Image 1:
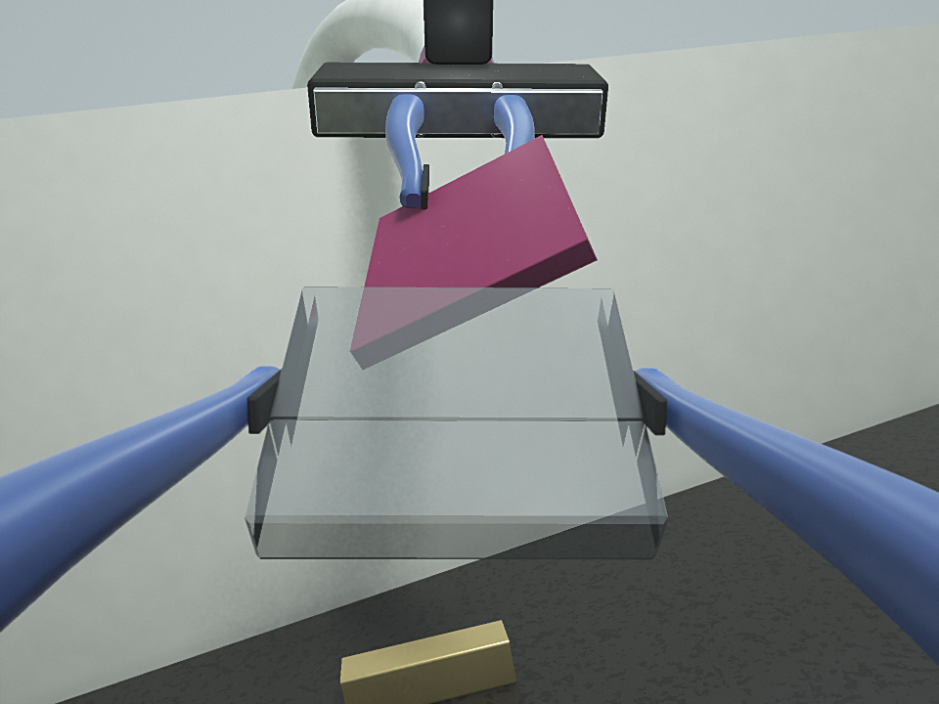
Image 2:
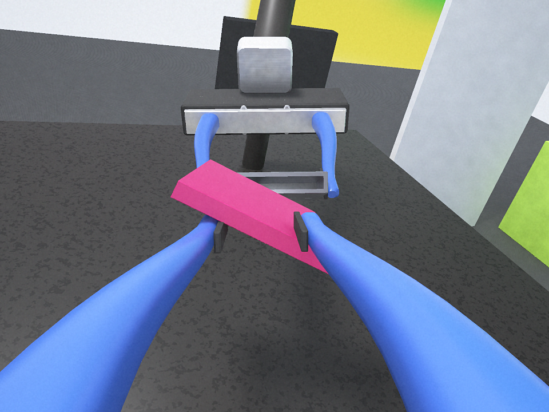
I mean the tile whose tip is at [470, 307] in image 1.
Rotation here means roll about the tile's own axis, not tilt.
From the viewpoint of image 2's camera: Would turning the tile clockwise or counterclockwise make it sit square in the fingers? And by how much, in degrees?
Counterclockwise, 28 degrees
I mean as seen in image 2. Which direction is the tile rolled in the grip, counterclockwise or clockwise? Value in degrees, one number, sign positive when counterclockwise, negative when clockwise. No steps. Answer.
-28
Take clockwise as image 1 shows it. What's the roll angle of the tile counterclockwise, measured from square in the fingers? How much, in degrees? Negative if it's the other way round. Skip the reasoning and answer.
28
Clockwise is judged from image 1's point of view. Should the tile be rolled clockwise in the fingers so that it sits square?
Yes
